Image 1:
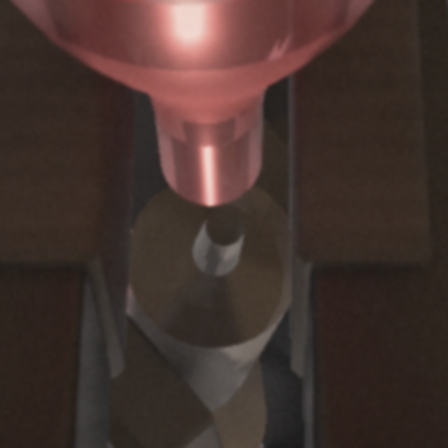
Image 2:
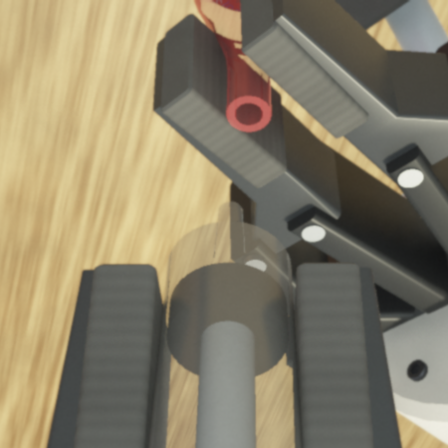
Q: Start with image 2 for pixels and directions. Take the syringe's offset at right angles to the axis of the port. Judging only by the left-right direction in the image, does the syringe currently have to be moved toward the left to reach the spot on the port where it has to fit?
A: No
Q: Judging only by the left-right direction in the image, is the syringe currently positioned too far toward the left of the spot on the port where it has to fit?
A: Yes
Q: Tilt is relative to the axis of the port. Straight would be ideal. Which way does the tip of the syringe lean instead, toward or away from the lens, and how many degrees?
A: Away from the lens, 8°
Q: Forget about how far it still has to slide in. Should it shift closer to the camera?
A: No
